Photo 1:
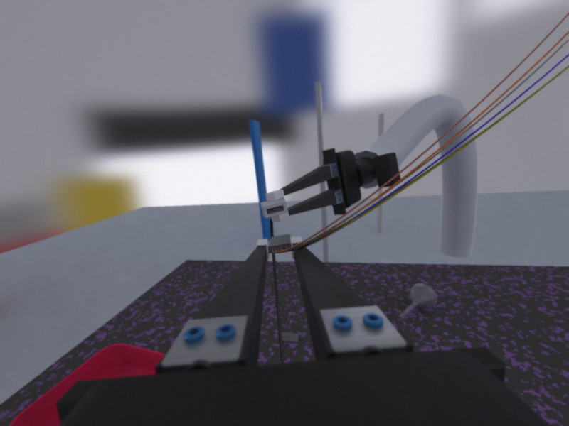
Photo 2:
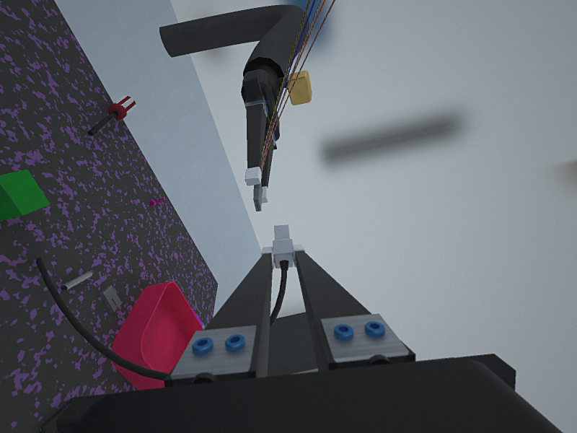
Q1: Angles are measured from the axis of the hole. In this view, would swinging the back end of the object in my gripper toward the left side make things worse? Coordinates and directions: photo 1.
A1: Yes
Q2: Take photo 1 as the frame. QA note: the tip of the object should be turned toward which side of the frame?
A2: Left
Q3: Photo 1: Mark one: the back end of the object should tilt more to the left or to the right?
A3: right
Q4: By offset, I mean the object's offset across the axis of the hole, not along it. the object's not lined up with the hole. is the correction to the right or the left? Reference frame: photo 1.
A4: to the left
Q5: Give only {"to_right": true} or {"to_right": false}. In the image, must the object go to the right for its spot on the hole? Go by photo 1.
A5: {"to_right": false}
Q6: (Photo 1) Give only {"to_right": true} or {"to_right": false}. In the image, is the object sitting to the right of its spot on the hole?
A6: {"to_right": true}
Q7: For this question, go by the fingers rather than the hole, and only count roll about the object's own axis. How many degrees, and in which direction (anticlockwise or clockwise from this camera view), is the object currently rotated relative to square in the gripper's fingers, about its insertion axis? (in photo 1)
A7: 8°, anticlockwise
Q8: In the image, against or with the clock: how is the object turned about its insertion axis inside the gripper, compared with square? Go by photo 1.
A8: against the clock
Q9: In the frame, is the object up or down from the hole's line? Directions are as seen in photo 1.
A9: It's down from the line in the frame.
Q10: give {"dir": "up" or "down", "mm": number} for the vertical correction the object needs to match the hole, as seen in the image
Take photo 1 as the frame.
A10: {"dir": "up", "mm": 18.5}
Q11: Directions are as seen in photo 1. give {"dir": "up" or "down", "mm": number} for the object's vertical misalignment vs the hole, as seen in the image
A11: {"dir": "down", "mm": 18.5}
